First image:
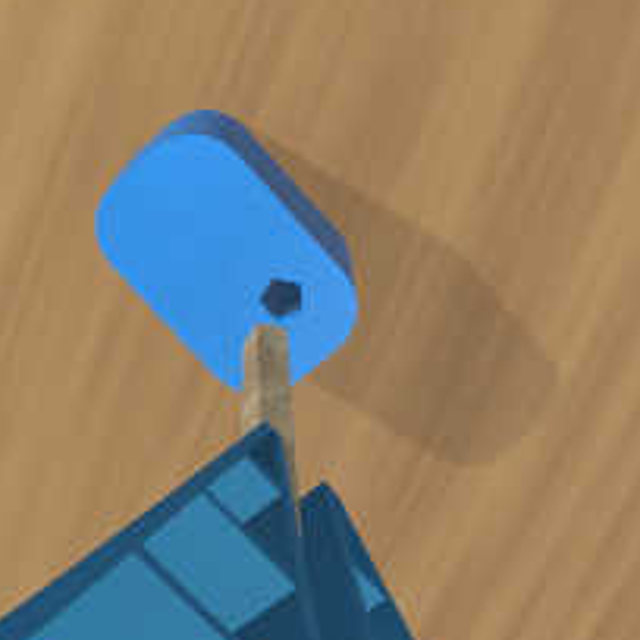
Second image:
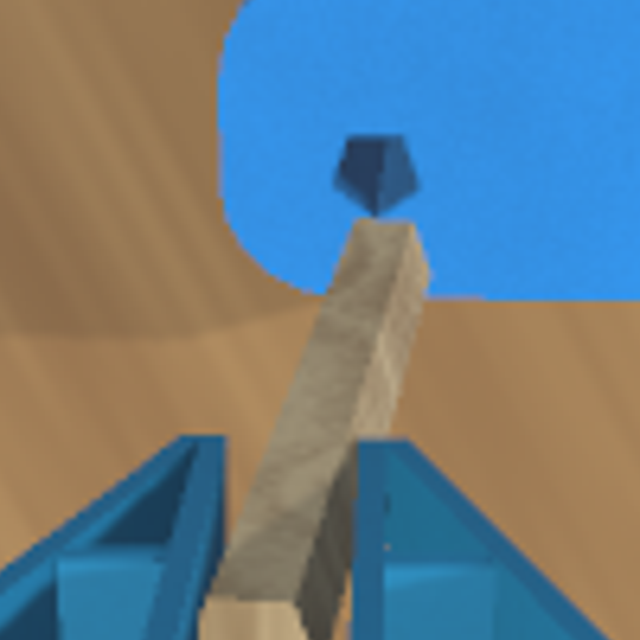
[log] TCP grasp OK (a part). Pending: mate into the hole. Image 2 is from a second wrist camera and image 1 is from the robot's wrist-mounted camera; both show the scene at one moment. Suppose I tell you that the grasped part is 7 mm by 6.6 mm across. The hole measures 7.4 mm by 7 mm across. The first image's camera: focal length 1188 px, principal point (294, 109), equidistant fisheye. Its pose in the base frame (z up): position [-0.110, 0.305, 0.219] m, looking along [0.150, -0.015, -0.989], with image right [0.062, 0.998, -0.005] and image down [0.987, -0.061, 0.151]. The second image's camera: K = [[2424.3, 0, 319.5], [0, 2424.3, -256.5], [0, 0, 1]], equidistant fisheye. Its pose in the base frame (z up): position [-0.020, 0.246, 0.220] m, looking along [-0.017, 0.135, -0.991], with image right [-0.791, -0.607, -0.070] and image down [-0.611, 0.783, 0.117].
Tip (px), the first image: (267, 343)
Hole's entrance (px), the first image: (282, 299)
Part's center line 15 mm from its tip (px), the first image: (268, 384)
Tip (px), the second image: (384, 257)
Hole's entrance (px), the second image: (375, 175)
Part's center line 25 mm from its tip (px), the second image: (343, 381)
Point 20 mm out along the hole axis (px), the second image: (362, 251)
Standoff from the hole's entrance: 24.0 mm
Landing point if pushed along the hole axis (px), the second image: (396, 164)
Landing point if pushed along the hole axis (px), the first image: (271, 294)
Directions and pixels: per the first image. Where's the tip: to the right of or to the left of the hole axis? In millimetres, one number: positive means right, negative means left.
-1.9
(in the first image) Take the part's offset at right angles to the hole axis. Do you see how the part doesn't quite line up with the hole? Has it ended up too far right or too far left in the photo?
It's ended up too far left.
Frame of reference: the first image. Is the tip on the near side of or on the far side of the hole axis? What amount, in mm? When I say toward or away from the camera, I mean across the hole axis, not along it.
0.6 mm to the near side
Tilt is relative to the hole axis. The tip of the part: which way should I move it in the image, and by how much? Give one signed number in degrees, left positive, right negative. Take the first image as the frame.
-2°
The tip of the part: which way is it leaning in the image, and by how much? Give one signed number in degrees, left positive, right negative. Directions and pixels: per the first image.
2°
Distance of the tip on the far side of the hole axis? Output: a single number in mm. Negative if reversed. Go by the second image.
-1.2
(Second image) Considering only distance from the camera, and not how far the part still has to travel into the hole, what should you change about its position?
Move it farther from the camera
